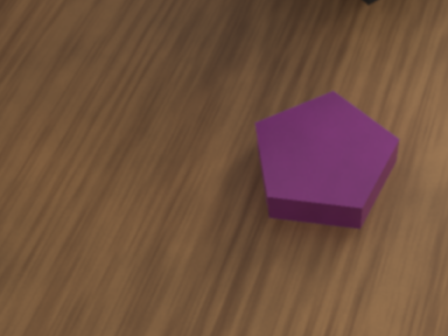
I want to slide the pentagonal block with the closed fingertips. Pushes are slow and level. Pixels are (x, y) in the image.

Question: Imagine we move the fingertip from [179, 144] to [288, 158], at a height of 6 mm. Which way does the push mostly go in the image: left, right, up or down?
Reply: right

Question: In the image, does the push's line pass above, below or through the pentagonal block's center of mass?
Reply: Through it

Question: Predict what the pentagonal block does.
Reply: It slides along with almost no turn.
